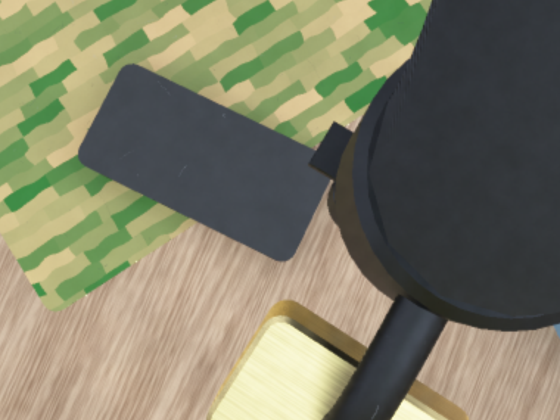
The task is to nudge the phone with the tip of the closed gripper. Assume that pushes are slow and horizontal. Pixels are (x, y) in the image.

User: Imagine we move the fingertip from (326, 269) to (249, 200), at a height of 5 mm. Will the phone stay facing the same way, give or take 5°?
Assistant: Yes
